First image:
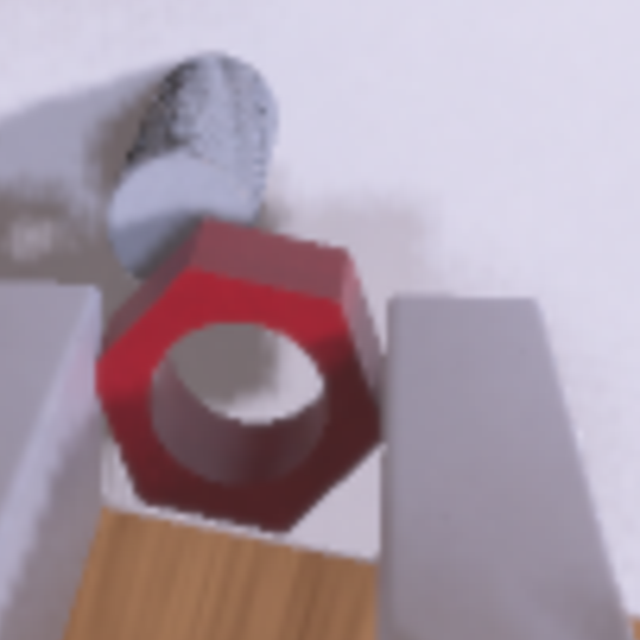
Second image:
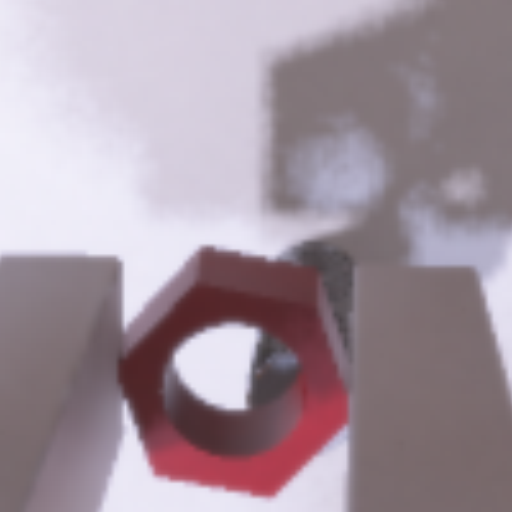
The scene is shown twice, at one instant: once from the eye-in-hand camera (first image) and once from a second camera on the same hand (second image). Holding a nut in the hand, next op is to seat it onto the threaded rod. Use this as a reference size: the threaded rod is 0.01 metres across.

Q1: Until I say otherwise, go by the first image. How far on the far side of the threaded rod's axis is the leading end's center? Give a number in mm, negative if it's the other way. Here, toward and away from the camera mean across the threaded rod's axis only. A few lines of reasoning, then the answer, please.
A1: The first image: leading end at [253, 345], threaded rod at [179, 226]
The second image: leading end at [239, 347], threaded rod at [303, 405]
Let g be the gap along the axis, d the offset away from the first image's camera, and s the offset to the right in the first image
s ≈ 6.5 mm
In the first image it looks 5.8 mm out along the axis: 0.36 g + 0.93 d - 0.06 s = 5.8
In the second image it looks -4.1 mm out along the axis: 0.45 g - 0.88 d - 0.14 s = -4.1
Solving: g = 3.4 mm, d = 5.4 mm
=> 5.4
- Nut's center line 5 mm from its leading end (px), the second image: [236, 373]
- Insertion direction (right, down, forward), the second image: [0.01, -0.25, 0.97]
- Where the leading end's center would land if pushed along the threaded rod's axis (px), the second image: [242, 329]
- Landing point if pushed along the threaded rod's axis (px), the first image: [257, 324]
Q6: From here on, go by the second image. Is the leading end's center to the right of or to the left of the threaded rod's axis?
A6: Left
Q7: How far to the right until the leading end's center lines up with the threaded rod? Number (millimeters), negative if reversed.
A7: 5.9
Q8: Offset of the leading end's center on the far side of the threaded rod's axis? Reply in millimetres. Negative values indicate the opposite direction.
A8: -6.1
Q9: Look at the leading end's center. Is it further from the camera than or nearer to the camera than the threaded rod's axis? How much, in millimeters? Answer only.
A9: 6.1 mm nearer
